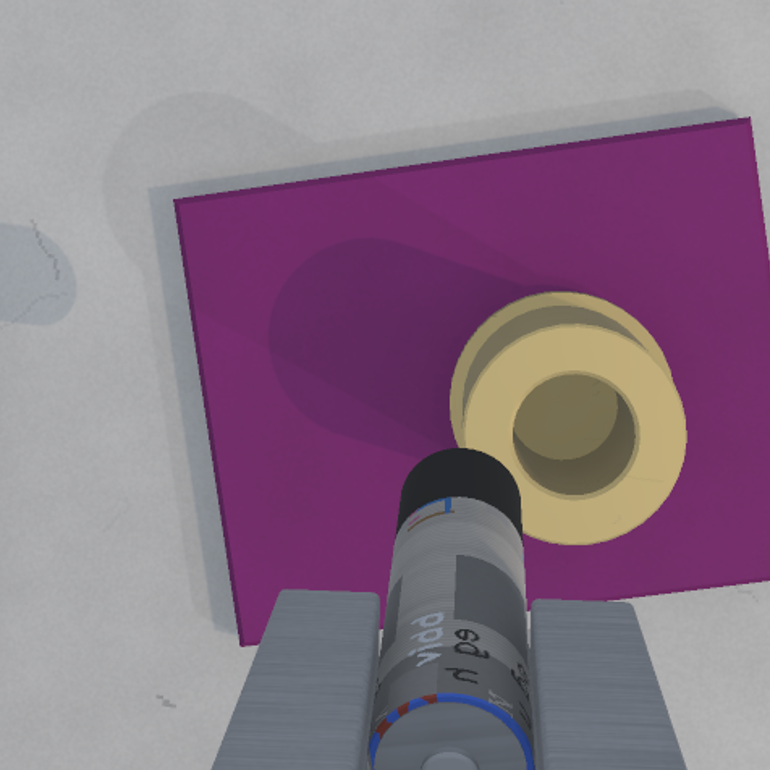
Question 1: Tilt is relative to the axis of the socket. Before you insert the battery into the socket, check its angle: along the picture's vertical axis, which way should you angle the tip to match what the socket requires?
Down

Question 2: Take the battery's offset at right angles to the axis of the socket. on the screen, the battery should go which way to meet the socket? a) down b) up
b

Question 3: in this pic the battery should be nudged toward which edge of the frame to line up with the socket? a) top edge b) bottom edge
a

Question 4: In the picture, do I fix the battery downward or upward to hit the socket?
Fix it upward in the picture.

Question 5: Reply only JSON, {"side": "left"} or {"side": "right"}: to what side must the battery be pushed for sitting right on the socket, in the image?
{"side": "right"}
